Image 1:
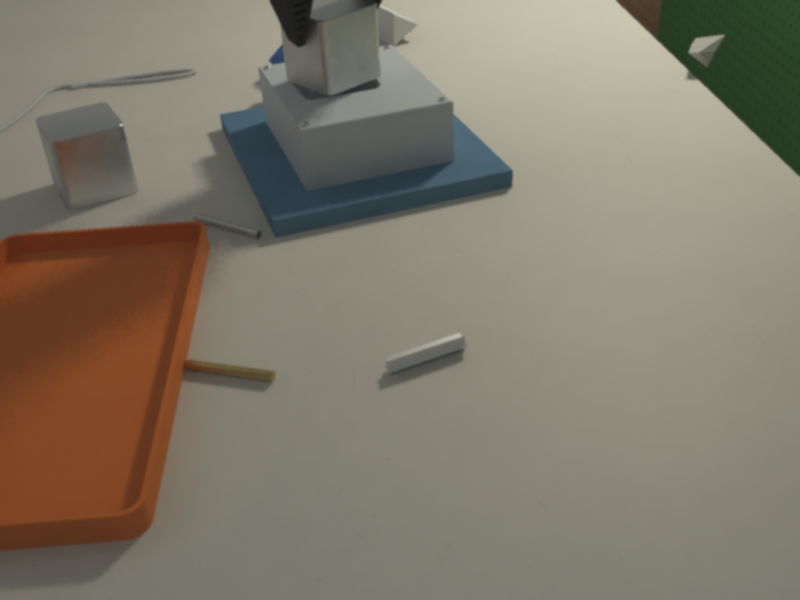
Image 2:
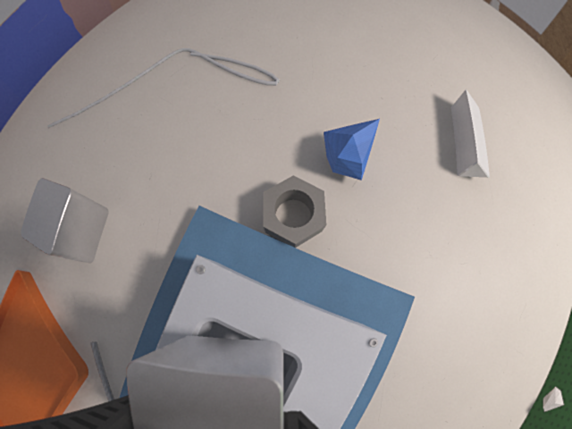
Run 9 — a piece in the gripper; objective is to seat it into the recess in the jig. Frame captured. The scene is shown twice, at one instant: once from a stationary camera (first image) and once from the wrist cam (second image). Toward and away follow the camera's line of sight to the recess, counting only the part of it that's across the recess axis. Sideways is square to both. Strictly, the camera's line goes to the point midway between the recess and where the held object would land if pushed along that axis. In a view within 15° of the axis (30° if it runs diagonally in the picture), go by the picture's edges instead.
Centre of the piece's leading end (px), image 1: [333, 77]
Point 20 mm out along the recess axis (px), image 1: [331, 51]
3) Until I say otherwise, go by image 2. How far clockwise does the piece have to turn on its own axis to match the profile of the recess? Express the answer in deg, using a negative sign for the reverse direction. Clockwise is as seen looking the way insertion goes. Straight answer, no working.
24
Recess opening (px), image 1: [333, 80]
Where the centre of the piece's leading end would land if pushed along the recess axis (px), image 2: [231, 384]
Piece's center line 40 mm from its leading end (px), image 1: [328, 18]
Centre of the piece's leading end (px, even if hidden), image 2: [230, 386]
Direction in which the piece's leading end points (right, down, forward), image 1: [0.05, 0.83, 0.56]
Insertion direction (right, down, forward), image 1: [0.05, 0.83, 0.56]
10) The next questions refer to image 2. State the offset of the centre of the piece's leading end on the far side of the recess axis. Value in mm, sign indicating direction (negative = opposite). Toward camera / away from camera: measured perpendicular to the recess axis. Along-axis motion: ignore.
0.7
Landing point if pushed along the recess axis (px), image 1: [334, 80]
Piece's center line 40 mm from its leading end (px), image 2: [208, 426]
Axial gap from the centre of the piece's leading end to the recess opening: 2.3 mm
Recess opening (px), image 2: [232, 383]
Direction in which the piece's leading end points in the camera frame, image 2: [-0.01, 0.26, 0.96]
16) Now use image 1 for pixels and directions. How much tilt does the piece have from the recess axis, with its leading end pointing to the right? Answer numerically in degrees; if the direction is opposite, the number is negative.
0
